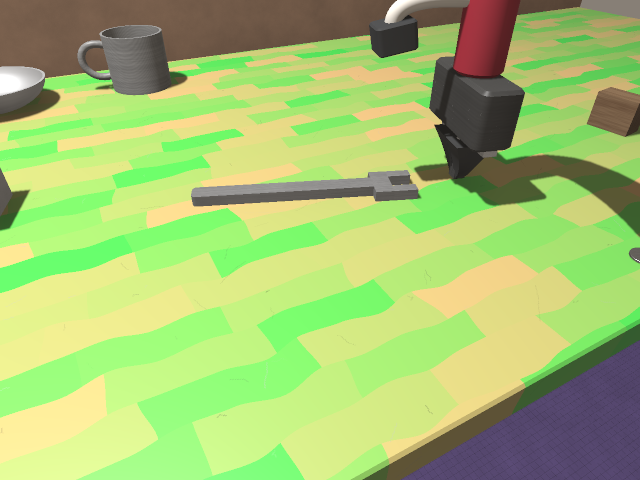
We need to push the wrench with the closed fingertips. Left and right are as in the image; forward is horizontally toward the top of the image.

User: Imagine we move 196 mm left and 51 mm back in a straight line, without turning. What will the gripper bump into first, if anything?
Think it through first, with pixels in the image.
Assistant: Path of the gripper's tip: [456, 175] to [254, 202]
Height above the table: 6 mm to 6 mm
After 42 mm, a finger hits the wrench at [409, 174].
Answer: The wrench
